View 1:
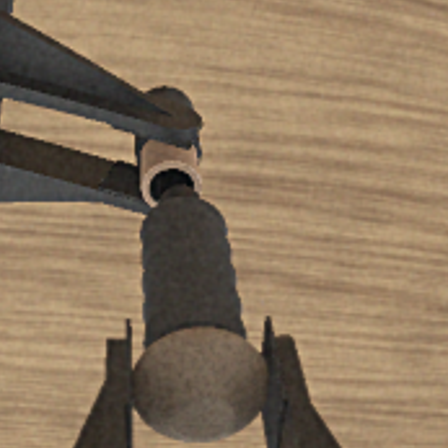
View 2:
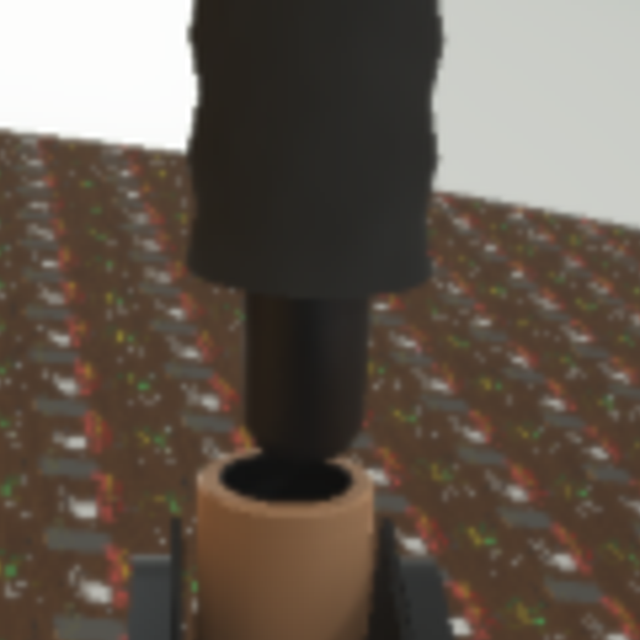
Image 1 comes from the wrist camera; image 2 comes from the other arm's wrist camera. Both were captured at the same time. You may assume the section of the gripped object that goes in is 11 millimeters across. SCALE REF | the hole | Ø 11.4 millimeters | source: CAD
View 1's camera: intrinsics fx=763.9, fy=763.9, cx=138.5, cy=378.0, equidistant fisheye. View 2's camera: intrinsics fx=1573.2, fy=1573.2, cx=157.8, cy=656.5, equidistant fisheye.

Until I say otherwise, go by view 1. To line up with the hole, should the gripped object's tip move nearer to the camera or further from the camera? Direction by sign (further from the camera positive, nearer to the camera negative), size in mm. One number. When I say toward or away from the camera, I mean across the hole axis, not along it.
-2.2

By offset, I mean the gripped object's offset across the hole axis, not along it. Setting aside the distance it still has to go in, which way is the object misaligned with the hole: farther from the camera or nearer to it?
Farther
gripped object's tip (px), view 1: [179, 199]
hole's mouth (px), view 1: [171, 188]
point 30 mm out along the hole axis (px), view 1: [178, 253]
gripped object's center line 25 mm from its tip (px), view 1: [185, 253]
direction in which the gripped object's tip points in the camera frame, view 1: [-0.01, -0.69, 0.72]
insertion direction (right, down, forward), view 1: [-0.01, -0.69, 0.72]
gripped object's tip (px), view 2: [302, 444]
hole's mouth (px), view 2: [286, 477]
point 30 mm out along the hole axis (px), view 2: [296, 142]
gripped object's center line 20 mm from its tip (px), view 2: [310, 226]
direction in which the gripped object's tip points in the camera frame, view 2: [0.00, 0.87, 0.49]
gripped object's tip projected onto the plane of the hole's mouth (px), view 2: [301, 467]
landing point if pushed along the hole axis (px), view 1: [179, 194]
